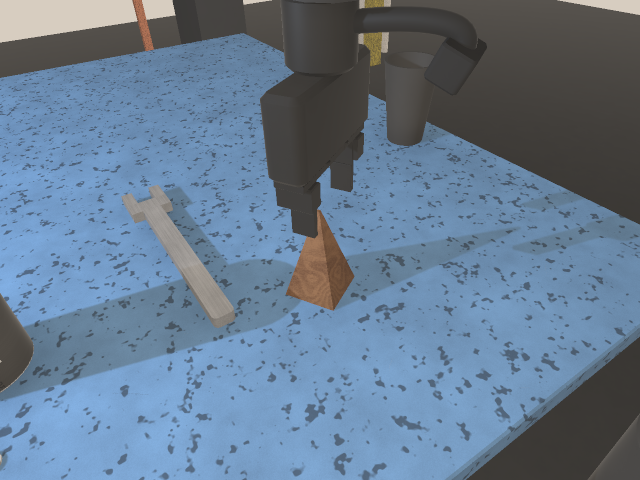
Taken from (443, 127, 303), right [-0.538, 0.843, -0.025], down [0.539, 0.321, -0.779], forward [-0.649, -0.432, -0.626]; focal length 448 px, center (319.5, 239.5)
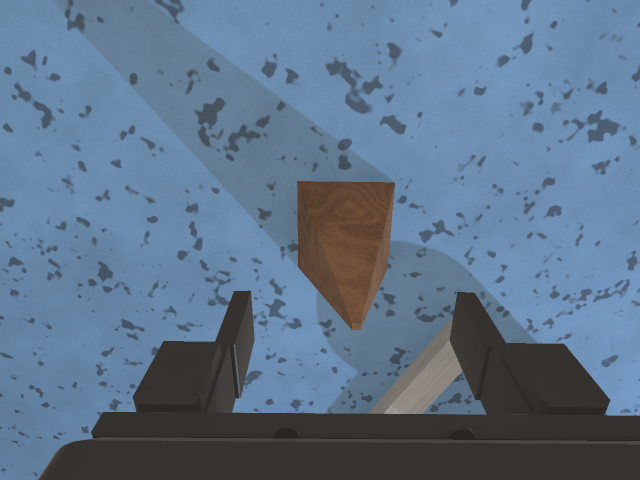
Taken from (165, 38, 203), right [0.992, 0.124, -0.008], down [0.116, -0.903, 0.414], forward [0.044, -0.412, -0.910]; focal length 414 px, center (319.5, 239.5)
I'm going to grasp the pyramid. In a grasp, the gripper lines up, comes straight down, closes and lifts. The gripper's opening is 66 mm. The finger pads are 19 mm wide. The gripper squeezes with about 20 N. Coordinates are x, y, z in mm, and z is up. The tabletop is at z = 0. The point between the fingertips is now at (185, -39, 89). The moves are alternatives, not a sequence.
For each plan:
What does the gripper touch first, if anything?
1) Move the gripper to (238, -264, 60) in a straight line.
Nothing
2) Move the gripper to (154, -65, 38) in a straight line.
The pyramid
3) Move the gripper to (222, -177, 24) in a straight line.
Nothing
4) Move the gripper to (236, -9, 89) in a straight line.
Nothing
